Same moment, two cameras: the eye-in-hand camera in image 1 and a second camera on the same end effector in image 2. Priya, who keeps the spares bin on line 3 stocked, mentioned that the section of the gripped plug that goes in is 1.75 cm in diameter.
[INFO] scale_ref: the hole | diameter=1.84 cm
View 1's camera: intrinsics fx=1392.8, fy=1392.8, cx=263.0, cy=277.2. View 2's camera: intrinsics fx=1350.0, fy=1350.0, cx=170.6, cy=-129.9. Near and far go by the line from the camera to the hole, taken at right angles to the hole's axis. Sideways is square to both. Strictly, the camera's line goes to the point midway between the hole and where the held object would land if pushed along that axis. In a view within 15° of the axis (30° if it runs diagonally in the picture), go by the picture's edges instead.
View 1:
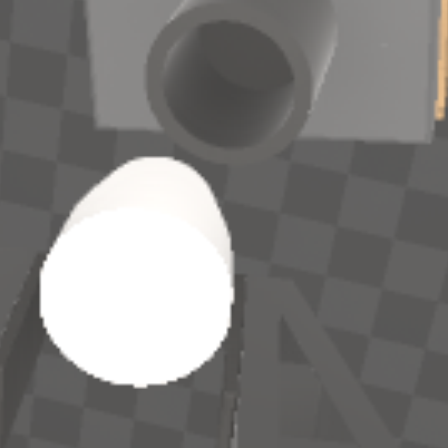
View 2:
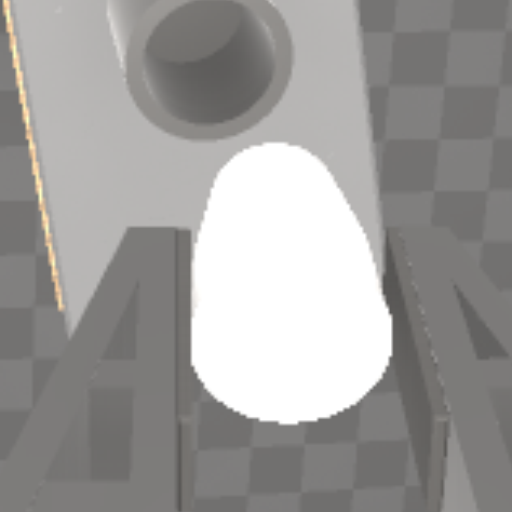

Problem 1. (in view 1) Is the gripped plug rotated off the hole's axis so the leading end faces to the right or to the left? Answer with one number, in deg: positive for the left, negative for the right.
6
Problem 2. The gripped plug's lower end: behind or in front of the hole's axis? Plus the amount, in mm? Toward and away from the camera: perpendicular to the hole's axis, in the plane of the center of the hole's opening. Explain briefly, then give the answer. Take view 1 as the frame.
View 1: leading end at (156, 213), hole at (228, 86)
View 2: leading end at (273, 197), hole at (209, 61)
Let g be the gap along the axis, d the offset away from view 1's camera, and s the offset to the right in view 1
s ≈ -0.1 mm
In view 1 it looks 16.0 mm out along the axis: 0.4 g + 0.92 d = 16.0
In view 2 it looks 16.0 mm out along the axis: 0.4 g - 0.66 d - 0.64 s = 16.0
Solving: g = 39.9 mm, d = 0.0 mm
Answer: 0.0 mm
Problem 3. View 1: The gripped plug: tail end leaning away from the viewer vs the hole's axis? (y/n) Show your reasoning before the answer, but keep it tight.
Leading end at (156, 213)
20 mm back along its center line: (139, 286)
If it were straight, that would be at (108, 300)
The difference has a component of 25.3 px toward the viewer
At about 8.6 px/mm, that's 25.3 / 8.6 = 2.9 mm
Its tail end leans asin(2.9 / 20) = 8° that way, so its leading end points away from the viewer
Answer: No
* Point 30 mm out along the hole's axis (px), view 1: (178, 175)
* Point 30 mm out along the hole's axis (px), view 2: (253, 158)
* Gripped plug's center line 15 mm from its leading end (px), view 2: (284, 284)
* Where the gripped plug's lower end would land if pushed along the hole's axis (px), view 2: (210, 61)
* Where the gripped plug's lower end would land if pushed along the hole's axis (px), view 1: (227, 86)
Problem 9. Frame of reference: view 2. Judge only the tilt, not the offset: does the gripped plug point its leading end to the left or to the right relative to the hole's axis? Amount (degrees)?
Right, 10°
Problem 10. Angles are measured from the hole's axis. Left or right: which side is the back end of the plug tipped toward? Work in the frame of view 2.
Left
